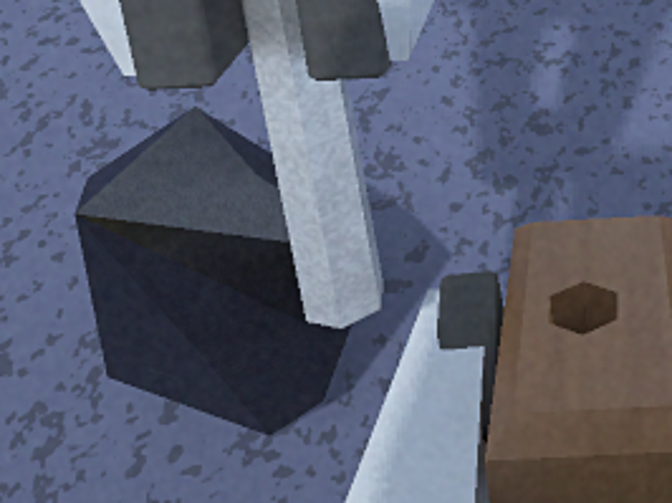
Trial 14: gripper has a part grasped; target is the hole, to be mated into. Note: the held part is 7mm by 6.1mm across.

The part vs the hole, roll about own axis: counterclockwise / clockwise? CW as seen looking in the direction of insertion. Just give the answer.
Counterclockwise
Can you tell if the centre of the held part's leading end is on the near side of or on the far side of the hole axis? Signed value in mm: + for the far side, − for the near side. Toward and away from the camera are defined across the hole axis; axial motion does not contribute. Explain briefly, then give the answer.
Tip at (345, 301), hole at (583, 307)
Gap along the axis ≈ 6.6 mm
Pushed straight in, it lands at (356, 364)
Its miss has a component of 14.2 px to the near side
Scale that way ≈ 7.58 px/mm
Offset = 14.2 / 7.58 = 1.9 mm
=> -1.9
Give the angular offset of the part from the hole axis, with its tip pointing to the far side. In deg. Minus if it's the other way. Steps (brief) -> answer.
Tip at (345, 301)
20 mm back along its center line: (305, 87)
If it were straight, that would be at (310, 91)
The difference has a component of 5.3 px to the far side
At about 5.6 px/mm, that's 5.3 / 5.6 = 0.9 mm
Its back end leans asin(0.9 / 20) = 3° that way, so its tip points to the near side
=> -3
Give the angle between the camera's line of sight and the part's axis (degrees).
57
